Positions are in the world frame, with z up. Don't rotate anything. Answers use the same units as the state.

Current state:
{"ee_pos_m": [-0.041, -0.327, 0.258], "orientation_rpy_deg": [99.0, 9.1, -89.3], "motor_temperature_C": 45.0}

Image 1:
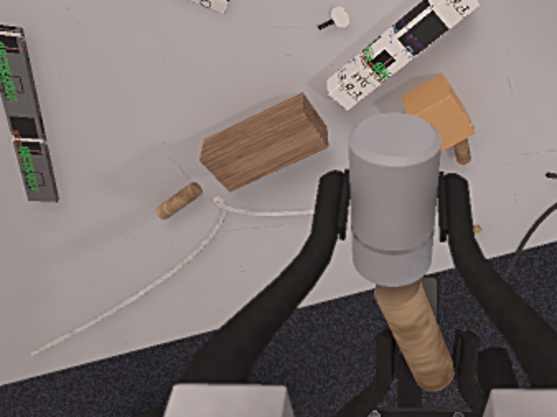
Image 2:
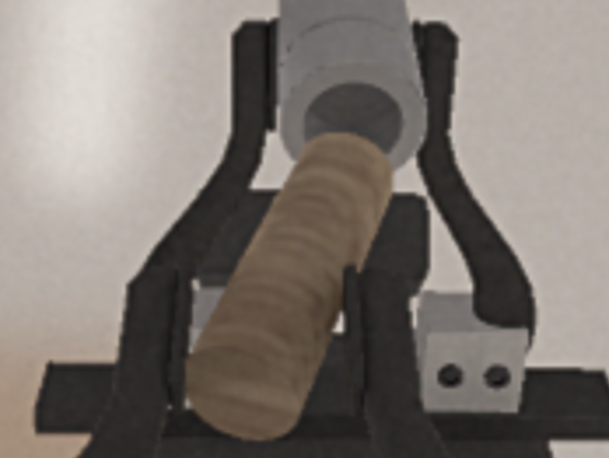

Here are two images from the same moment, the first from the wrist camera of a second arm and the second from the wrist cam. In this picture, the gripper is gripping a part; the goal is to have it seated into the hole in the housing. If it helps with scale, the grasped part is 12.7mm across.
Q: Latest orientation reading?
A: [99.0, 9.1, -89.3]
